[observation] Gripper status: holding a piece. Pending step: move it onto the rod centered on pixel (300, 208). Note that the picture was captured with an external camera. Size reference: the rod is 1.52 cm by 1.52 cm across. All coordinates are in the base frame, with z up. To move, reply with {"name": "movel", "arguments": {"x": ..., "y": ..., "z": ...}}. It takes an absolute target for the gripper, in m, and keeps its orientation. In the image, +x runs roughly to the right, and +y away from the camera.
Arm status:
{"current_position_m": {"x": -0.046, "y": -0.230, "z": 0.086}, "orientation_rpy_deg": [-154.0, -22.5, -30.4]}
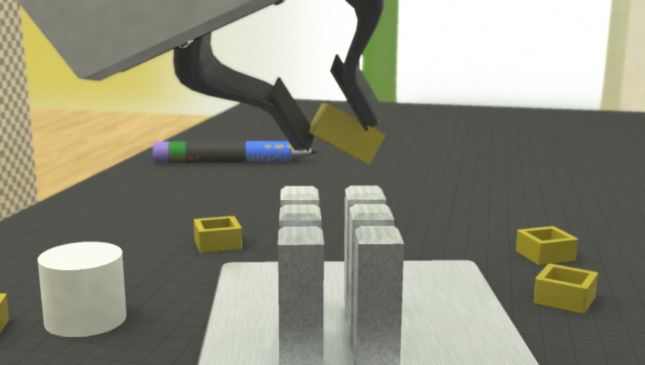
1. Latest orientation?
[-154.0, -22.5, -30.4]
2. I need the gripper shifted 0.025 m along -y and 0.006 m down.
{"name": "movel", "arguments": {"x": -0.046, "y": -0.255, "z": 0.080}}
